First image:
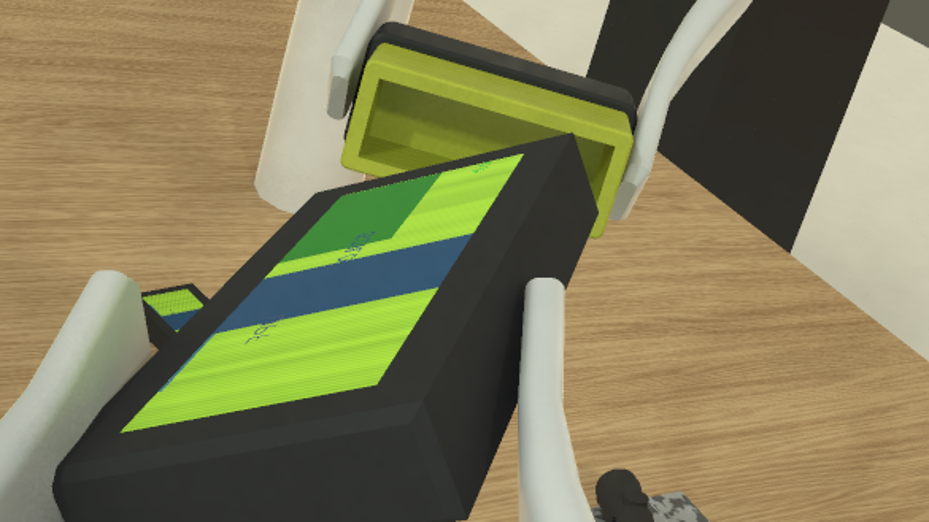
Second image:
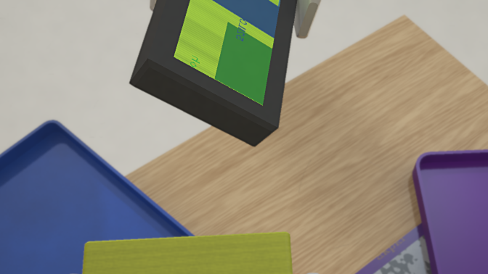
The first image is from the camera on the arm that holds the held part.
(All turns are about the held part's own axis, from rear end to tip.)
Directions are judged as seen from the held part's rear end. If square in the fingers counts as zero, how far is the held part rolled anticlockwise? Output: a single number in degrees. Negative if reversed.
+18
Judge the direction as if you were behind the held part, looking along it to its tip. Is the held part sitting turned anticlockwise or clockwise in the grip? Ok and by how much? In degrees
18° anticlockwise
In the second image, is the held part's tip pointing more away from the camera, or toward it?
Toward
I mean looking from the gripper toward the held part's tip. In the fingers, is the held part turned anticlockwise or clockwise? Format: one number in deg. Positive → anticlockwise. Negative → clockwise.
+18
